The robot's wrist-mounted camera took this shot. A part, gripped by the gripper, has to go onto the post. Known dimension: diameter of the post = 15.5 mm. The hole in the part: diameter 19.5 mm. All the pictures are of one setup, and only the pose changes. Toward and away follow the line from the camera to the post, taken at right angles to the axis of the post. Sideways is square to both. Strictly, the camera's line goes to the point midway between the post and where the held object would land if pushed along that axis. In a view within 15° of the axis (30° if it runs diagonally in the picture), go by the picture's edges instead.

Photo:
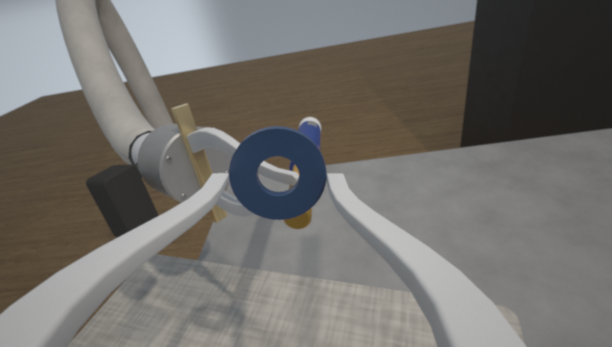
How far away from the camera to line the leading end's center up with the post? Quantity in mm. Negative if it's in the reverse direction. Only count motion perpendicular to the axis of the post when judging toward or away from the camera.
28.2
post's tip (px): (296, 218)
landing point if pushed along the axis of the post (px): (280, 166)

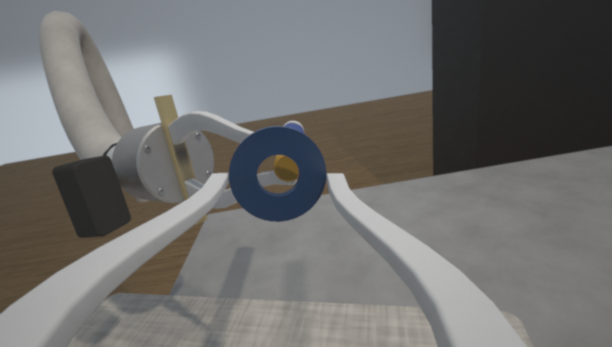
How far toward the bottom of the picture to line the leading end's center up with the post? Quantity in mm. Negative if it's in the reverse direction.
-0.2
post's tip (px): (288, 168)
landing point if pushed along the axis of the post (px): (279, 168)

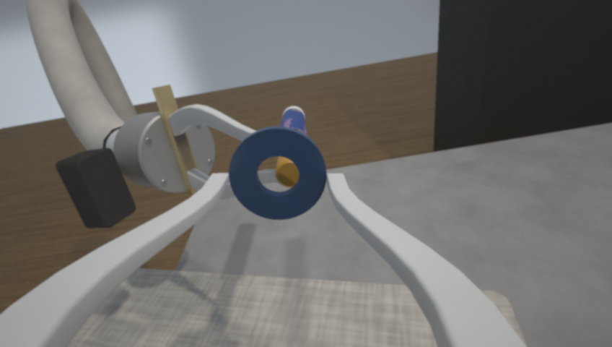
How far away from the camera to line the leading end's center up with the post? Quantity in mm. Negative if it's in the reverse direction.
4.6
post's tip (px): (290, 174)
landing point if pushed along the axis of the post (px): (279, 164)

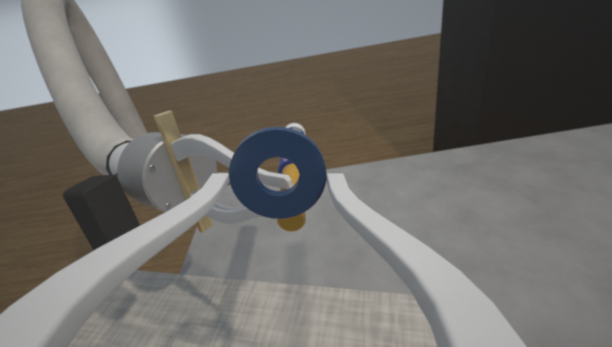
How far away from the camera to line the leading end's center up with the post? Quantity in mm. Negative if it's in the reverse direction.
30.6
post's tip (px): (291, 221)
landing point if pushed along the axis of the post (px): (279, 166)

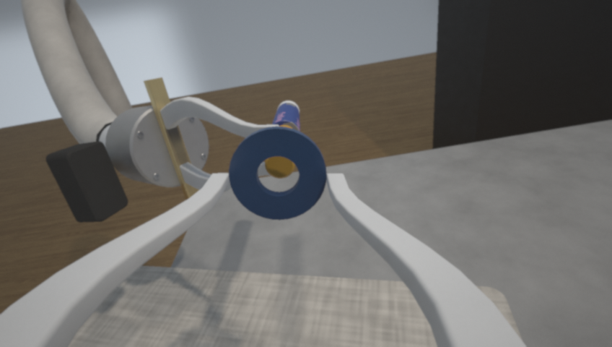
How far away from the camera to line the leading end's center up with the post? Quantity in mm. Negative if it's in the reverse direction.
0.0
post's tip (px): (279, 165)
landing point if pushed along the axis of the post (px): (279, 165)

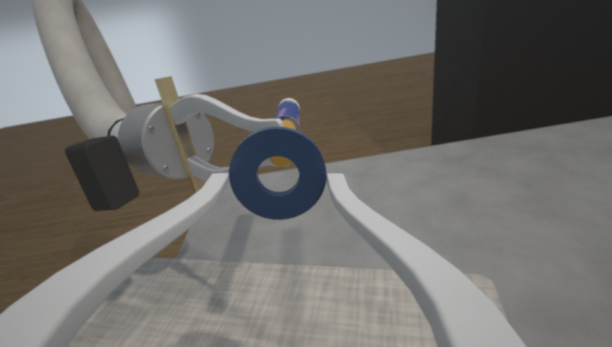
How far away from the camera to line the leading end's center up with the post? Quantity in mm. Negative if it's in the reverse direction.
0.2
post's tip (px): (281, 154)
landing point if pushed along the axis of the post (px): (281, 154)

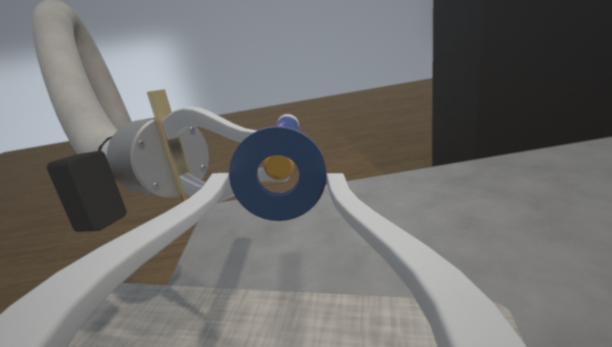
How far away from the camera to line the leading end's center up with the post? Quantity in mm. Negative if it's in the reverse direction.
0.2
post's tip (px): (278, 166)
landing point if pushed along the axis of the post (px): (280, 166)

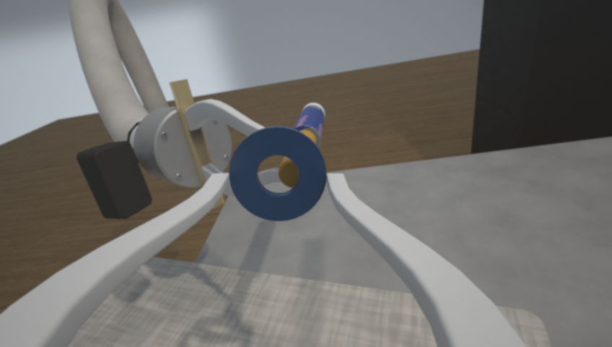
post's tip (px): (293, 174)
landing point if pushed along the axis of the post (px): (279, 170)
